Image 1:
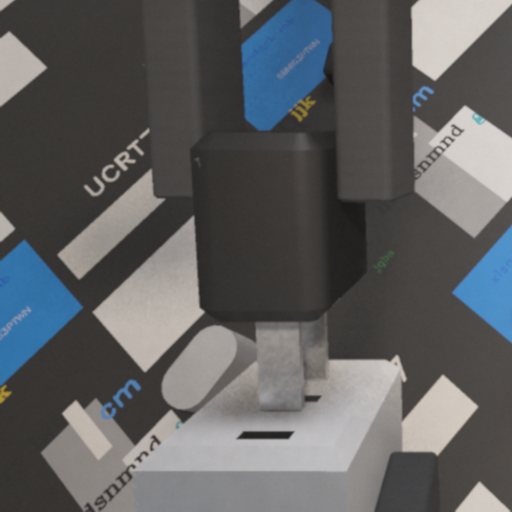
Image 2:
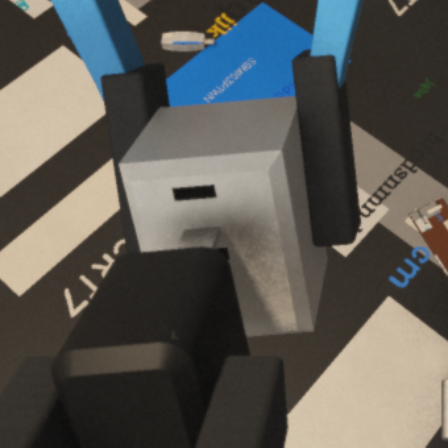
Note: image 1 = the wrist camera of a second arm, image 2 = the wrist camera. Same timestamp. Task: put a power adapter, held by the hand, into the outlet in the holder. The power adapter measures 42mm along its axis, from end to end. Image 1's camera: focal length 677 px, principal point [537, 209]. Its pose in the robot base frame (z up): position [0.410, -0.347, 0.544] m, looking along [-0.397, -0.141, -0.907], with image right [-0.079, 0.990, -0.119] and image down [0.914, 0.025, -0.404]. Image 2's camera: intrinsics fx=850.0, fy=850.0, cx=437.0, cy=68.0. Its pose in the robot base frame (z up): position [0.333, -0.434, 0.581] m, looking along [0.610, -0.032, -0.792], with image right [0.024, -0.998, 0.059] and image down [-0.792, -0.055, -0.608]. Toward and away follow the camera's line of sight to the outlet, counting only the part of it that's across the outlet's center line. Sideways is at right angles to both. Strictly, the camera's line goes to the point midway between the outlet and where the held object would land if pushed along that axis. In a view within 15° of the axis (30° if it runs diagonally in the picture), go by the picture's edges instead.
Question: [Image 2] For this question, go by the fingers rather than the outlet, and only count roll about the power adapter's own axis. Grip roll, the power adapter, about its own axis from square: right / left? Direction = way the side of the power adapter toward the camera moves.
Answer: left
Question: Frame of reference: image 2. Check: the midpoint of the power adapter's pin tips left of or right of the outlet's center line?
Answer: right
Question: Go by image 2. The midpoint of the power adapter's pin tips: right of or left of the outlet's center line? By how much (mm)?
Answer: right, 4.1 mm
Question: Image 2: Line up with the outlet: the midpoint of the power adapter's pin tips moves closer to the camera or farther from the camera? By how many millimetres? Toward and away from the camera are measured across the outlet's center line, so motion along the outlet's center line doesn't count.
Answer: closer, 6.2 mm
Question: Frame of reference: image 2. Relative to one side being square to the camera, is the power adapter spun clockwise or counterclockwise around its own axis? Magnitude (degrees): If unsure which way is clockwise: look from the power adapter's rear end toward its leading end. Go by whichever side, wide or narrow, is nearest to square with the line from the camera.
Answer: counterclockwise, 30 degrees
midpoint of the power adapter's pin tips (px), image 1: [296, 393]
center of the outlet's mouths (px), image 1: [282, 415]
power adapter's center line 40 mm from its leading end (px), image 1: [286, 144]
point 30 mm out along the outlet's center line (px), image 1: [273, 218]
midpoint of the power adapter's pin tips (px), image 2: [210, 261]
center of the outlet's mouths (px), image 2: [201, 224]
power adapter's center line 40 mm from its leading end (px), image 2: [139, 432]
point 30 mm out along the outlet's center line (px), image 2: [149, 337]
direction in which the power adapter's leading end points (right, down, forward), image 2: [-0.01, -0.36, 0.93]
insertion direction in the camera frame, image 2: [-0.01, -0.36, 0.93]
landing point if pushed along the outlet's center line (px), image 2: [211, 259]
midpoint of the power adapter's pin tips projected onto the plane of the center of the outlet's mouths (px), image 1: [296, 396]
